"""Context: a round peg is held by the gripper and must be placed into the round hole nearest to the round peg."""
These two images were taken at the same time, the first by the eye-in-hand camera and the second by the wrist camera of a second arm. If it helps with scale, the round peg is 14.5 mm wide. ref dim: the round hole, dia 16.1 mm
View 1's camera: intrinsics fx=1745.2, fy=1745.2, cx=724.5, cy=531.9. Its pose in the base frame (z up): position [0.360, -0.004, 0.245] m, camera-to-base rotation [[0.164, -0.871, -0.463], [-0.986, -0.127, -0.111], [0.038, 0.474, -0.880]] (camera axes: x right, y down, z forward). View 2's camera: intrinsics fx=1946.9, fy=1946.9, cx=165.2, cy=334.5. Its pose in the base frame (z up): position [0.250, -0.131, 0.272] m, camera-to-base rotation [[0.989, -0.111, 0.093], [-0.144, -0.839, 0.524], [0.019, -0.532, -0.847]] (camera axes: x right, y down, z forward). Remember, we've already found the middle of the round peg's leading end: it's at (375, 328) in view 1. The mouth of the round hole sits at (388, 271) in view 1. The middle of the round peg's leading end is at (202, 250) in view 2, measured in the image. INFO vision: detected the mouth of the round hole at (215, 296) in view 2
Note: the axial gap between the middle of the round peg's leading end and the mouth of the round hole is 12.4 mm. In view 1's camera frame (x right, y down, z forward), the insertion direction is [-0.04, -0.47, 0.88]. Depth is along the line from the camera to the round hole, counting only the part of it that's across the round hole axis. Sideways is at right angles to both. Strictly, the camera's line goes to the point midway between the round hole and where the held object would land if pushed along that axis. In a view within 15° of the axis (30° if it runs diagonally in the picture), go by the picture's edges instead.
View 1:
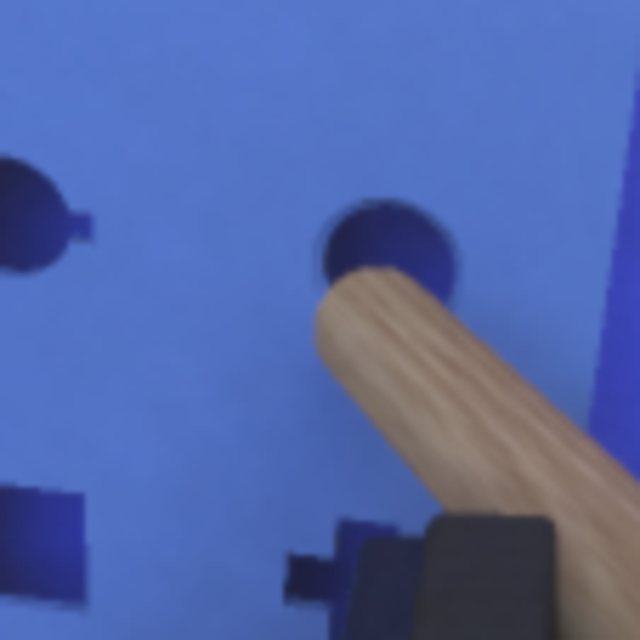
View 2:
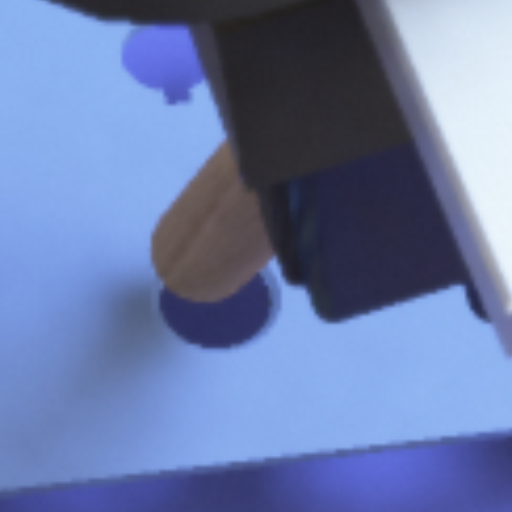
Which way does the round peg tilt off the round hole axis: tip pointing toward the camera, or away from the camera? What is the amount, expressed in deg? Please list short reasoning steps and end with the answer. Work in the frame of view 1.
Tip at (375, 328)
50 mm back along its center line: (523, 481)
If it were straight, that would be at (298, 533)
The difference has a component of 103.1 px toward the camera
At about 9.63 px/mm, that's 103.1 / 9.63 = 10.7 mm
Its rear end leans asin(10.7 / 50) = 12° that way, so its tip points away from the camera
Answer: away, 12°
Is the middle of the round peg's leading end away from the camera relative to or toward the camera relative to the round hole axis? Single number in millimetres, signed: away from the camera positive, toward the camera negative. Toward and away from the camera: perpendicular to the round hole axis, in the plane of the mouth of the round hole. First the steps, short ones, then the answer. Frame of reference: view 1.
View 1: tip at (375, 328), round hole at (388, 271)
View 2: tip at (202, 250), round hole at (215, 296)
Let g be the gap along the axis, d the offset away from view 1's camera, and s the offset to the right in view 1
s ≈ 0.9 mm
In view 1 it looks 6.7 mm out along the axis: 0.37 g + 0.93 d - 0.01 s = 6.7
In view 2 it looks 6.1 mm out along the axis: 0.55 g + 0.03 d - 0.83 s = 6.1
Solving: g = 12.3 mm, d = 2.3 mm
Answer: +2.3
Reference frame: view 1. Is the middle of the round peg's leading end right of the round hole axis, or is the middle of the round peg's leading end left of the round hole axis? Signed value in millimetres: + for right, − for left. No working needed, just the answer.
+0.9
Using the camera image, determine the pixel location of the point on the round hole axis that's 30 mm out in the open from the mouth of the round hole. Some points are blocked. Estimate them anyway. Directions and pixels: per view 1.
(351, 368)
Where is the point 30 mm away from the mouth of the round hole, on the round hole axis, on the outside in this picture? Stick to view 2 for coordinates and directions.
(225, 168)
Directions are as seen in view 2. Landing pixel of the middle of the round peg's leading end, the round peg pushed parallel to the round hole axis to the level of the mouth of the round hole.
(199, 300)
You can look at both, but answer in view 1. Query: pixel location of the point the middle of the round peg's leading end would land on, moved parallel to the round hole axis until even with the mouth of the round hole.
(389, 290)
